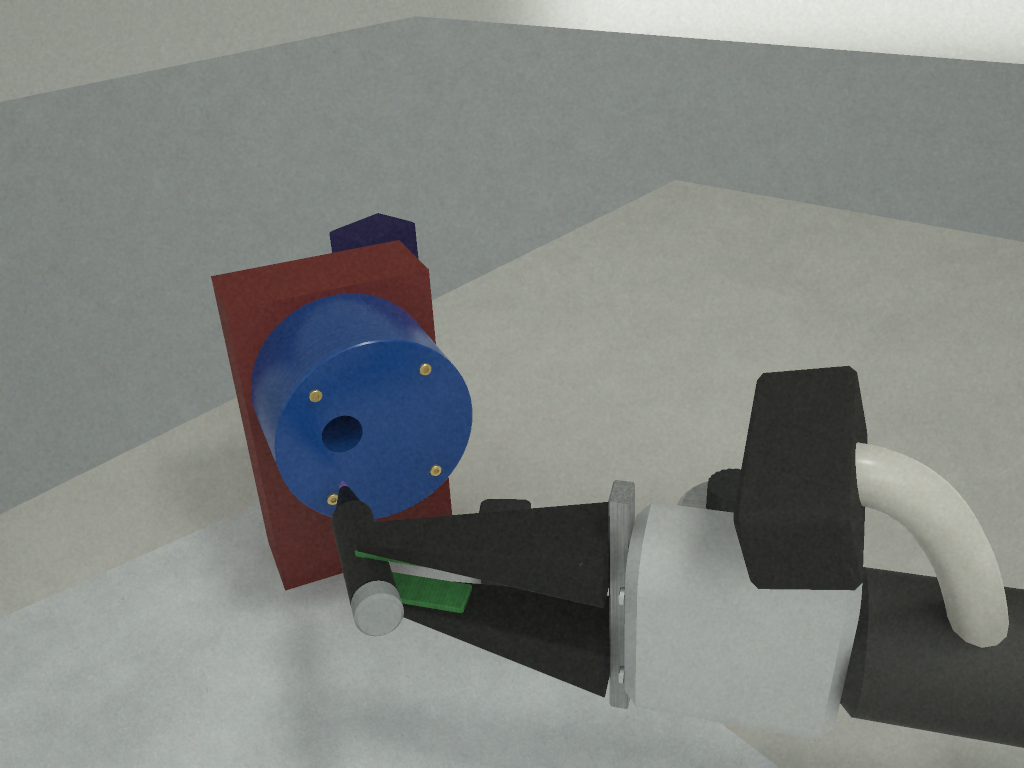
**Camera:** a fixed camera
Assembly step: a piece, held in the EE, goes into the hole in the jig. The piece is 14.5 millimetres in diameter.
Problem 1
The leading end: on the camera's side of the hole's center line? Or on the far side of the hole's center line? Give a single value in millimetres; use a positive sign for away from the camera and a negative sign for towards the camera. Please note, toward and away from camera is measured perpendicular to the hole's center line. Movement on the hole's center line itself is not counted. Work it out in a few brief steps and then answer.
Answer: Leading end at [342, 482], hole at [342, 434]
Gap along the axis ≈ 6.2 mm
Pushed straight in, it lands at [337, 474]
Its miss has a component of 33.4 px away from the camera
Scale that way ≈ 2.24 px/mm
Offset = 33.4 / 2.24 = 14.9 mm
So: 14.9
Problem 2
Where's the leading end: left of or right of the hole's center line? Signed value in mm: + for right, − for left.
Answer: -8.3
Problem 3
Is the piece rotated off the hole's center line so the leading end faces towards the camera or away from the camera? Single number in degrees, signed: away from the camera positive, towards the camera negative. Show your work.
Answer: If it were straight, the piece would be seen about 35° from end-on
It's seen about 27° from end-on
Its tail end leans 35 - 27 = 8° towards the camera, so its leading end points away from the camera
So: 8
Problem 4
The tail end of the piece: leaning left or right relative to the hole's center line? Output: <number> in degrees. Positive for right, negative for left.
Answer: -5
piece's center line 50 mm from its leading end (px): [361, 550]
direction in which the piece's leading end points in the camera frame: [-0.28, -0.35, 0.89]
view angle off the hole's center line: 32 degrees
